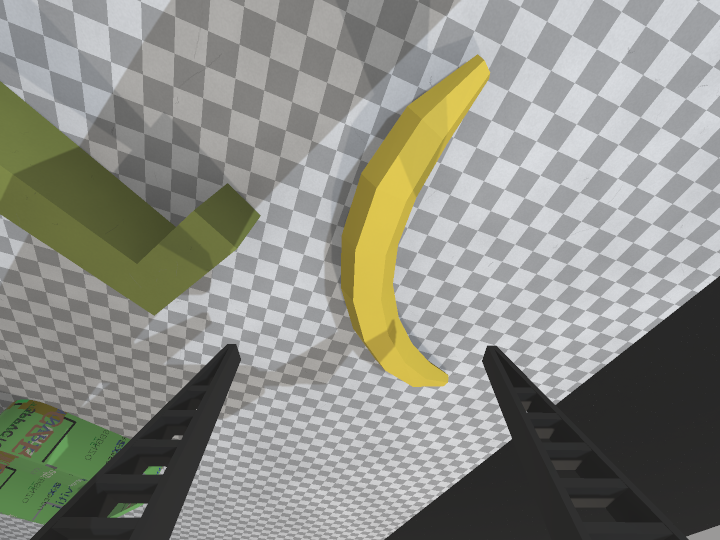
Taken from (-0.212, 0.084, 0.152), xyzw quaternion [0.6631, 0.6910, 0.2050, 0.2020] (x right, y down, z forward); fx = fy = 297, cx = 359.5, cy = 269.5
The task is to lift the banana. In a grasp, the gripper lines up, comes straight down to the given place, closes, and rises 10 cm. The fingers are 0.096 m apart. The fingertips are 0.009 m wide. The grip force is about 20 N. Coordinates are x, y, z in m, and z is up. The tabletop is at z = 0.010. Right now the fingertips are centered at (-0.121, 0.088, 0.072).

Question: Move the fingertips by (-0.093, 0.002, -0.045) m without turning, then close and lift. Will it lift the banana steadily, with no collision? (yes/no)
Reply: no

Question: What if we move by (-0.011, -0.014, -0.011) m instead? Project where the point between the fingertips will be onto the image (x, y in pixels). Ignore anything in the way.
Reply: (328, 311)

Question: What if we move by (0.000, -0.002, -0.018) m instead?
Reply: (356, 320)

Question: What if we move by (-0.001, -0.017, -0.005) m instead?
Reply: (319, 338)

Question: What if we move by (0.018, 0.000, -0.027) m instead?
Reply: (360, 335)

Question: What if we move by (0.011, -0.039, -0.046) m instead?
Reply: (288, 296)

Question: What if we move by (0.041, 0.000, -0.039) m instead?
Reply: (358, 347)

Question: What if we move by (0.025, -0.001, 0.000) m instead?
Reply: (357, 391)
